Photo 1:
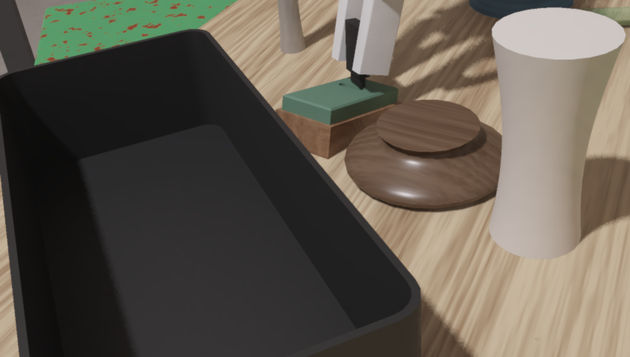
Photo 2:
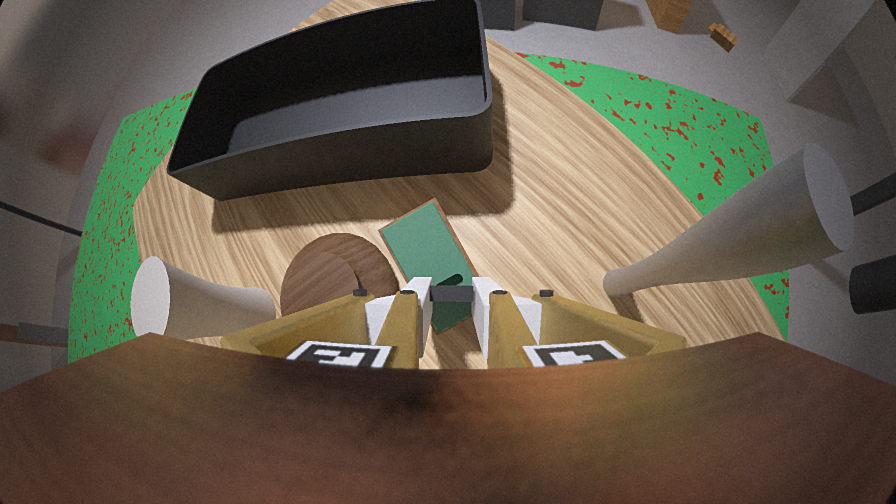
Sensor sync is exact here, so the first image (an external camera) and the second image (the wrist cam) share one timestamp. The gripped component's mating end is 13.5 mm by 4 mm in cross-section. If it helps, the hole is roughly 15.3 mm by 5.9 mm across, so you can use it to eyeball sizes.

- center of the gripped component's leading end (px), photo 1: (358, 83)
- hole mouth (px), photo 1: (351, 86)
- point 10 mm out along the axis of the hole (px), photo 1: (353, 68)
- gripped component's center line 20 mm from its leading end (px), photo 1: (357, 48)
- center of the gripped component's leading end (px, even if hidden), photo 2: (453, 294)
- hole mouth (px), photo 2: (448, 284)
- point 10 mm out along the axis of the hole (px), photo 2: (448, 286)
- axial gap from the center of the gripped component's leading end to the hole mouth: 0.0006 m
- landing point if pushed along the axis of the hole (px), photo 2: (453, 294)
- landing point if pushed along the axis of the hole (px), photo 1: (358, 85)
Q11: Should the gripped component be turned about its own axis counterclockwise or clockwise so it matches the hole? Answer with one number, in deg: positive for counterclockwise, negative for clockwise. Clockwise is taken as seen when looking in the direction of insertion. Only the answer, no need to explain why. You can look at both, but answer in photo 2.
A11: +29
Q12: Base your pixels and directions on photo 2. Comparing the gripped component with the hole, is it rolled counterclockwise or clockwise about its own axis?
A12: clockwise
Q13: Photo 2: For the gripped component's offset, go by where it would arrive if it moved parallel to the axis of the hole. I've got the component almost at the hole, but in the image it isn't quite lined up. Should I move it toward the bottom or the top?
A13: top
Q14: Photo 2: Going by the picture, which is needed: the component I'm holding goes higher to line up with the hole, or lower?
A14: higher
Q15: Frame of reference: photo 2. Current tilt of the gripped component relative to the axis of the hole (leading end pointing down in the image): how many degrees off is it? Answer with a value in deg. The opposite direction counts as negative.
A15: +8
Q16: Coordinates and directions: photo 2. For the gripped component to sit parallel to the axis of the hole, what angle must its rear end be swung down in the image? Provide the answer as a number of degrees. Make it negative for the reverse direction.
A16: +8
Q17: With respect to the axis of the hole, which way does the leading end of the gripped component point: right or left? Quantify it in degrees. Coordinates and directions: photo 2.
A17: 2° right
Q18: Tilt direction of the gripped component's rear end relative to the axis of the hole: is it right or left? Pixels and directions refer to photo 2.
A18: left
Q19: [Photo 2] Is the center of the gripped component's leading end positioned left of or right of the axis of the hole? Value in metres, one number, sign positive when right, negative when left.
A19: +0.0023
